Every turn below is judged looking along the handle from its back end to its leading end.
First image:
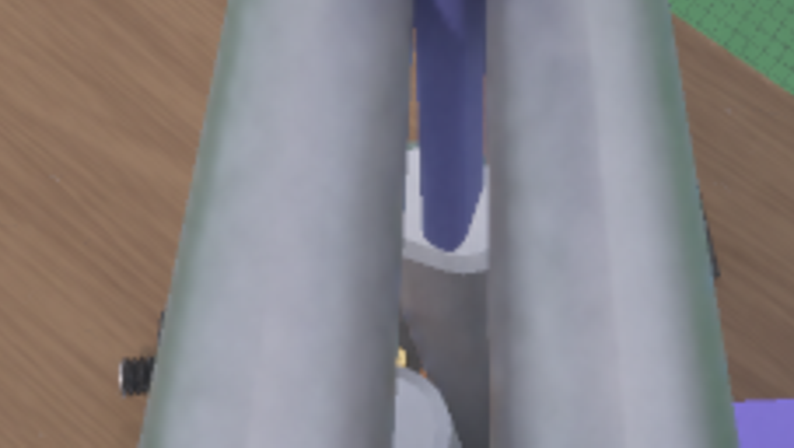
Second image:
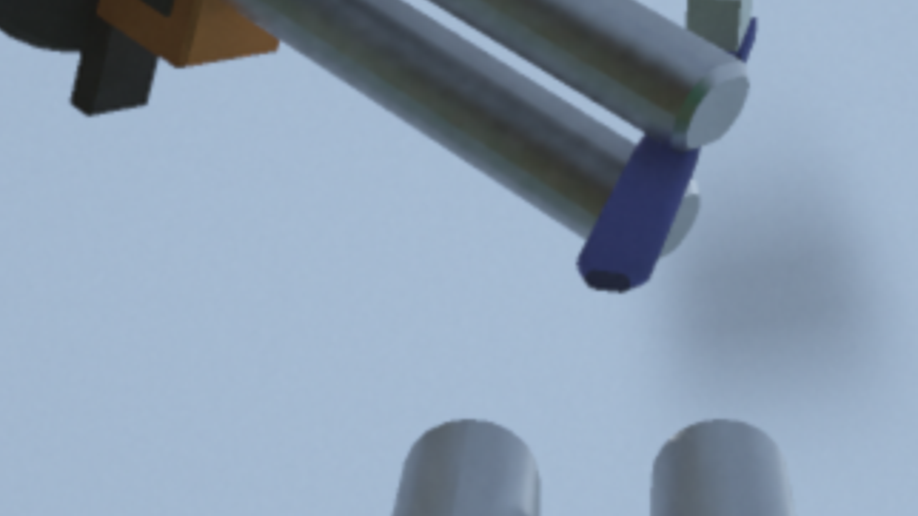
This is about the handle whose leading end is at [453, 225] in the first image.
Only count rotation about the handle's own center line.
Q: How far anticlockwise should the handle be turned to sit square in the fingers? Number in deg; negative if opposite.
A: 17
